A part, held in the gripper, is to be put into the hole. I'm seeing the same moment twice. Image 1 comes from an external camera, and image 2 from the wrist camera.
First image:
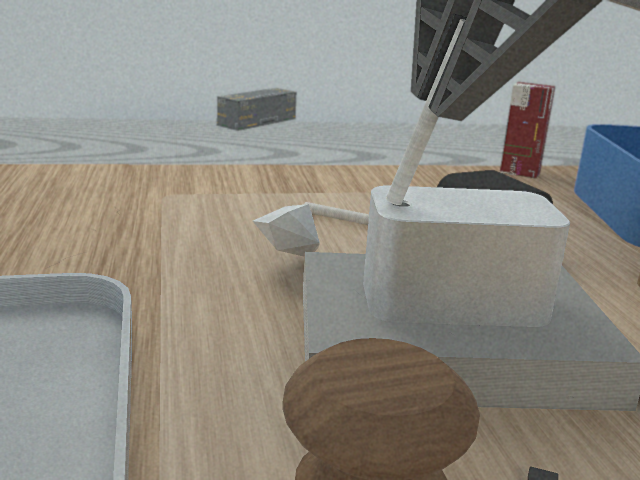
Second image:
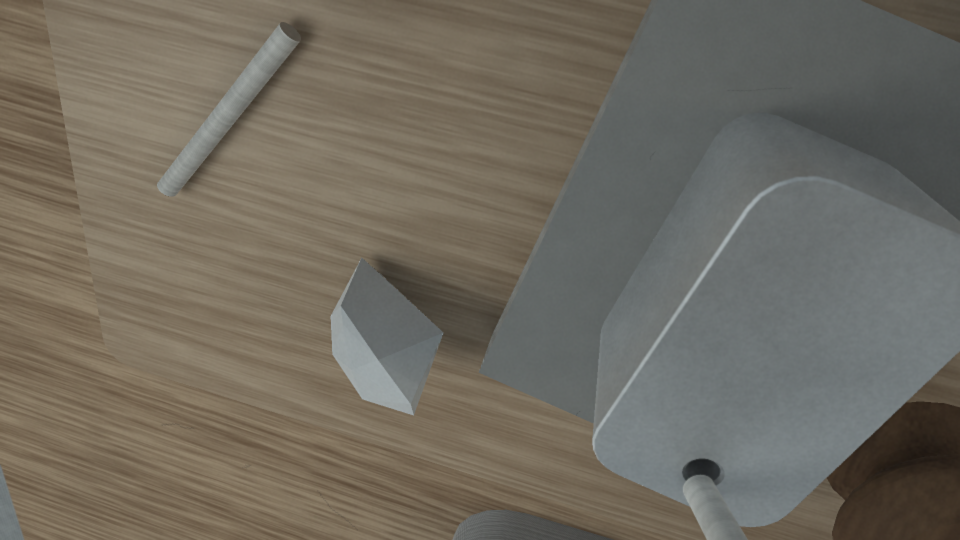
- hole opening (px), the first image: (401, 203)
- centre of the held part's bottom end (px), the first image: (393, 200)
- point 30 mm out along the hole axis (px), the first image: (410, 112)
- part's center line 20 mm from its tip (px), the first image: (416, 146)
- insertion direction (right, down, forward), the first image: [-0.06, 0.93, 0.37]
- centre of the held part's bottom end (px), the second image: (698, 488)
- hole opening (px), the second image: (703, 473)
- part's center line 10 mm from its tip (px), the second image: (721, 529)
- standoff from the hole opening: 1 mm
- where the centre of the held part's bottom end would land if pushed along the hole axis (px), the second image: (698, 483)
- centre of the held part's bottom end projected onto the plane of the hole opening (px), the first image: (393, 203)
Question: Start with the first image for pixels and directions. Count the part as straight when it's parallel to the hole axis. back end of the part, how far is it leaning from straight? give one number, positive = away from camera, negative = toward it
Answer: -6°
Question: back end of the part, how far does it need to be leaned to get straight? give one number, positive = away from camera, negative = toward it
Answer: +6°
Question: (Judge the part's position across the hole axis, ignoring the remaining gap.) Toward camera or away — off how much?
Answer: 1 mm toward the camera.
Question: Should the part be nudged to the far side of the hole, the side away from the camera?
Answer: Yes
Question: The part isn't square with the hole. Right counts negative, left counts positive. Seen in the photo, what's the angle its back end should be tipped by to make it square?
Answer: 16°
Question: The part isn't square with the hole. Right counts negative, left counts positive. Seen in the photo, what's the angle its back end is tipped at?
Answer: -16°
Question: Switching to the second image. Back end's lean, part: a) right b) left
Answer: a
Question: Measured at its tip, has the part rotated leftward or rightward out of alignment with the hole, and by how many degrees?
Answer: Leftward, 15°
